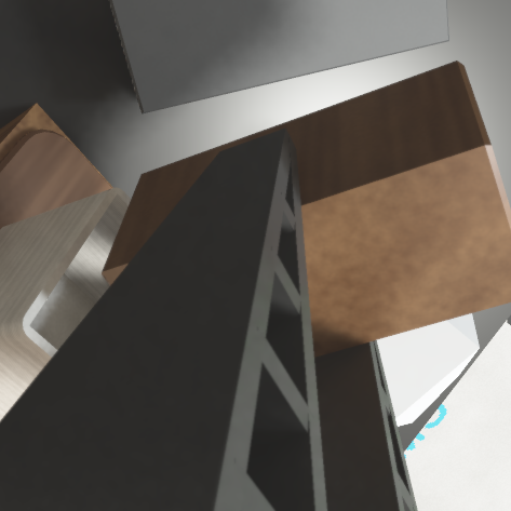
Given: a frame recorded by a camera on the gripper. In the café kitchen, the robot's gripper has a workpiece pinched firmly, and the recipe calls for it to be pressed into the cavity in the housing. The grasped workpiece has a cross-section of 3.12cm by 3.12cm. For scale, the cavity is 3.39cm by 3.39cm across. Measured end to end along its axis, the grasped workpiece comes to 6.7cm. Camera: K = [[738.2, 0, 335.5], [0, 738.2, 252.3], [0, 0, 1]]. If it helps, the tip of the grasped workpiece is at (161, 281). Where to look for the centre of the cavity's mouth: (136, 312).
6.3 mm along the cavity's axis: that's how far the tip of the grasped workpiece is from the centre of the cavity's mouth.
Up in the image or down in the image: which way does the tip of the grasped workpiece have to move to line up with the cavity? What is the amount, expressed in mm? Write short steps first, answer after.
Tip at (161, 281), cavity at (136, 312)
Gap along the axis ≈ 6.3 mm
Pushed straight in, it lands at (138, 287)
Its miss has a component of 24.3 px up in the image
Scale that way ≈ 5.06 px/mm
Offset = 24.3 / 5.06 = 4.8 mm
Final answer: 4.8 mm down
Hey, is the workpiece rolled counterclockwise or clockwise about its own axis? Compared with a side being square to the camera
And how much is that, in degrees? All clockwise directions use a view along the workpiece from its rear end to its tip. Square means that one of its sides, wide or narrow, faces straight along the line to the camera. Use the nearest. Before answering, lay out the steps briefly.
Across its tip, its midline runs from (121, 223) to (197, 332)
Square to the camera, that would run from (137, 209) to (185, 353)
So it's rolled about 33° counterclockwise
Final answer: 33° counterclockwise
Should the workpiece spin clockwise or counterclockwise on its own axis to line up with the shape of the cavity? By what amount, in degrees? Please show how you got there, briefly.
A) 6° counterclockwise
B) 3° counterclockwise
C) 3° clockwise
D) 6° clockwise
Across its tip, its midline runs from (121, 223) to (197, 332)
Matched to the cavity, that would run from (120, 226) to (197, 330)
So it's rolled about 3° clockwise
Final answer: B
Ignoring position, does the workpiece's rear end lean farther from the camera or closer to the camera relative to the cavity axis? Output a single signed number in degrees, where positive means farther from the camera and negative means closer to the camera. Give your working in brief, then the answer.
If it were straight, the workpiece would be seen about 46° from end-on
It's seen about 64° from end-on
Its rear end leans 64 - 46 = 18° farther from the camera, so its tip points closer to the camera
Final answer: 18
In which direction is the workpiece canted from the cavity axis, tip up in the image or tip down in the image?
Down
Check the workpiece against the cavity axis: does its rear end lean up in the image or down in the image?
Up
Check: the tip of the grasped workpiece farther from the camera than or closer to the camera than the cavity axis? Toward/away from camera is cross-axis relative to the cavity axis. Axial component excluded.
Farther
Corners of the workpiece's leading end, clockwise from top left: (138, 181), (206, 287), (185, 386), (101, 274)
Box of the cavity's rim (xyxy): [29, 193, 216, 435]
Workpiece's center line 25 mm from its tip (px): (278, 243)
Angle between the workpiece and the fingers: 90°
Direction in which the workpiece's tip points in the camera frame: [-0.93, 0.29, 0.22]
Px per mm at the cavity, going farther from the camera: 3.8
